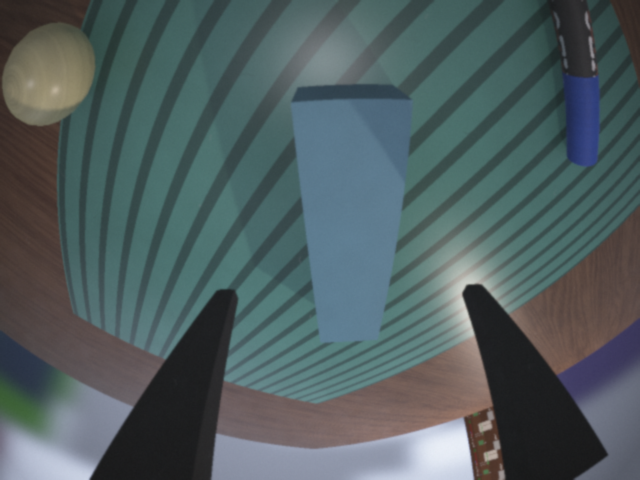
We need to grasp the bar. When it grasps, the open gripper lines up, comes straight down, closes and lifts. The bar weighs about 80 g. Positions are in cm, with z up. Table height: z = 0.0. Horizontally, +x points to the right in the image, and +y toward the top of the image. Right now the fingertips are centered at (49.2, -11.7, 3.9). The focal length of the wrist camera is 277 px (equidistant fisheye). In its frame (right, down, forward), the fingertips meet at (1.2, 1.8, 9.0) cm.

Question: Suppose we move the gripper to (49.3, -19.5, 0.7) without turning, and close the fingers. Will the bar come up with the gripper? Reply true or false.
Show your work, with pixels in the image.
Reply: Open fingertips: (276, 329) and (402, 326)
Their height above the table: 0.7 cm
Way in: clear.
Between the pads: nothing. They close 1.0 cm to the side of it.
Answer: false
